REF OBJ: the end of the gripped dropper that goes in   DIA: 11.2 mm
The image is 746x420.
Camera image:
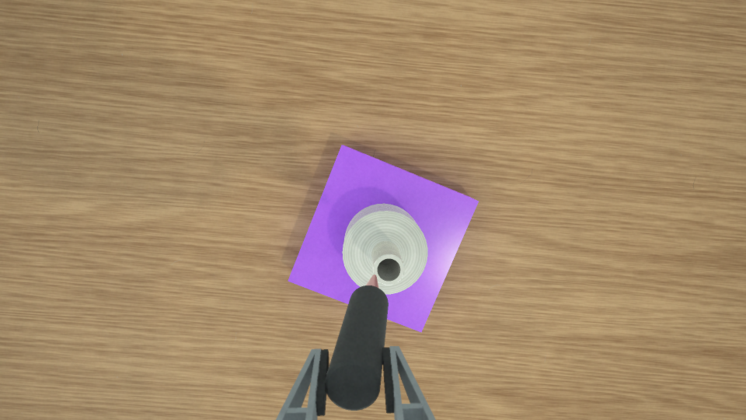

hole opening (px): [388, 269]
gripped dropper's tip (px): [374, 276]
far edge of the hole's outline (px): [390, 281]
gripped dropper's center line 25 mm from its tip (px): [370, 295]
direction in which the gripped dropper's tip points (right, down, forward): [0.07, -0.20, 0.98]
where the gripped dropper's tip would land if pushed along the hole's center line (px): [373, 269]
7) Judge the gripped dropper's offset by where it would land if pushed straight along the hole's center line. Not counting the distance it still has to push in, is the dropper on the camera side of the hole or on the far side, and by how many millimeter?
On the camera side, 2 mm.
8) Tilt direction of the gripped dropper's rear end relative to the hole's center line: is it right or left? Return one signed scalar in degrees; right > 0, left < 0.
-6
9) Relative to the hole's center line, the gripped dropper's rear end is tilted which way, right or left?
left
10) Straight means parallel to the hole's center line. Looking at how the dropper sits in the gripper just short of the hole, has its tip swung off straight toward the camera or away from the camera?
Its tip has swung 3° toward the camera.
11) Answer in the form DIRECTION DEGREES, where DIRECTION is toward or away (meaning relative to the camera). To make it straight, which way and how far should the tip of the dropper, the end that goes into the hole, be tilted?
away 3
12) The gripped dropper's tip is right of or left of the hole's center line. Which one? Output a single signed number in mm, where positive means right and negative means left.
-8
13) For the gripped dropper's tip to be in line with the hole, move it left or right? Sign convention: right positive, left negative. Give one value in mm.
8
